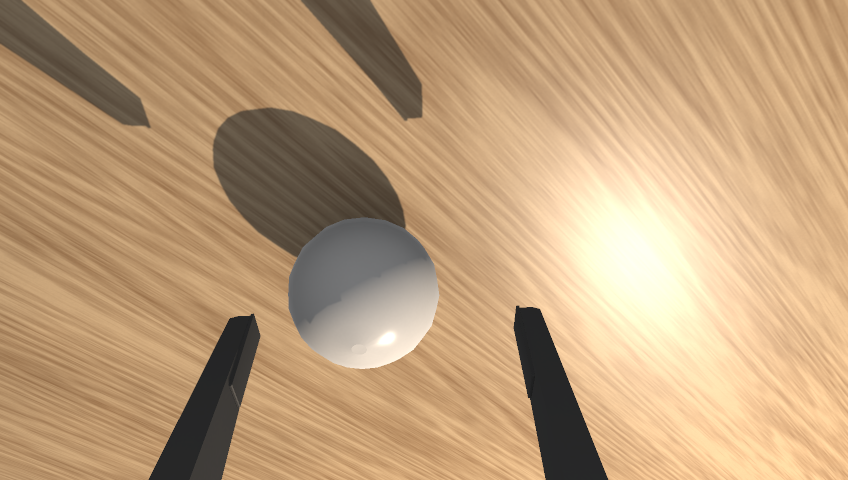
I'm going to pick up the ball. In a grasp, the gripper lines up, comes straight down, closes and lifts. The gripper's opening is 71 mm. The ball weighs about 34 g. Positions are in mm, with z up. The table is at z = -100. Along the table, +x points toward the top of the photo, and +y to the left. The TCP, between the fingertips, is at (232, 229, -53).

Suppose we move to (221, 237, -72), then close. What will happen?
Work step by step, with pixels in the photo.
Open fingertips: (251, 308) and (475, 301)
Their height above the table: 28 mm
Way in: clear.
The fingers overlap it by 19 mm from their tips.
Width at the pads: 46 mm
Once gripped, the pads press on it about 10° from head-on.
Weight: about 34 g
Center of mass: (364, 291), 2 mm horizontally from the middle of where it's gripped
The pads can hold that.
Answer: It's held firmly, and lifts cleanly.

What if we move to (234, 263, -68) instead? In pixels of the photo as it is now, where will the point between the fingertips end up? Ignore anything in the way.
(272, 281)

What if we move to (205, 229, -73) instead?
(391, 334)

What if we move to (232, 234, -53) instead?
(367, 321)

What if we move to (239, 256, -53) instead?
(284, 304)

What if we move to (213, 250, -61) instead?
(321, 347)

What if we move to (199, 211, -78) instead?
(442, 336)
